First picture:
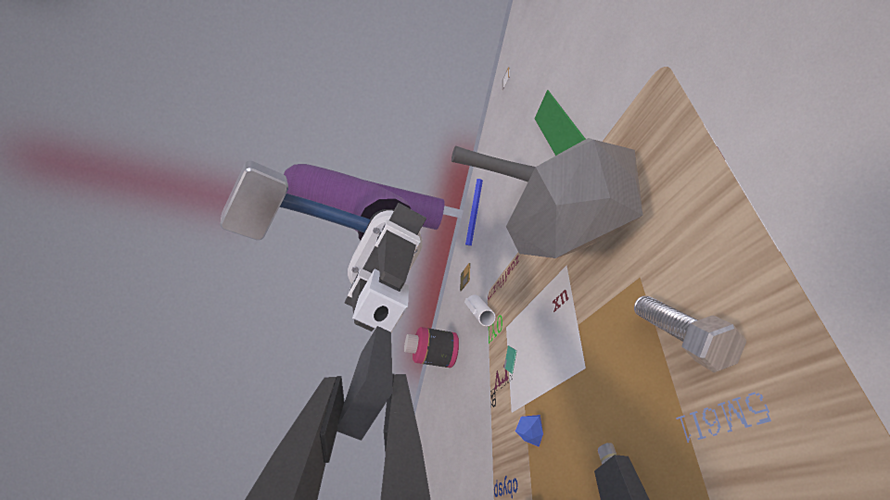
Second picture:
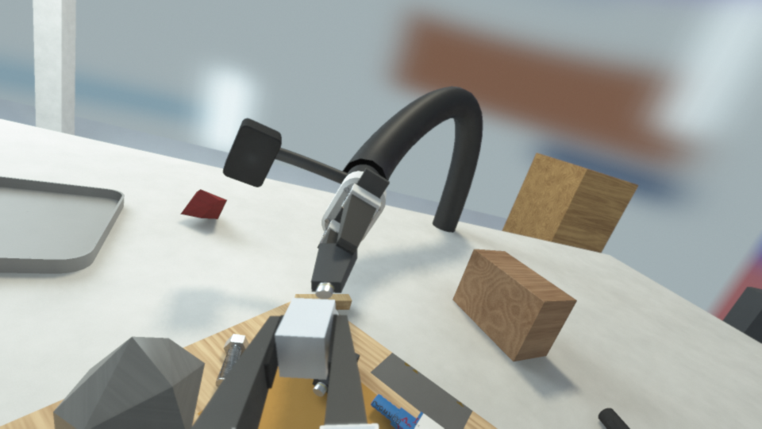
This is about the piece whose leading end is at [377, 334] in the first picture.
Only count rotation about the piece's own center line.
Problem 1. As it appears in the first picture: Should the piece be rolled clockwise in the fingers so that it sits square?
No
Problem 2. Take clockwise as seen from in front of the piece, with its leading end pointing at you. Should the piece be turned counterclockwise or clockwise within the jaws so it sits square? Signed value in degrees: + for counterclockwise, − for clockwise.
-31
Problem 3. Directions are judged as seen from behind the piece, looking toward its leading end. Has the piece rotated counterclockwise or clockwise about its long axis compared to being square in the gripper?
Clockwise
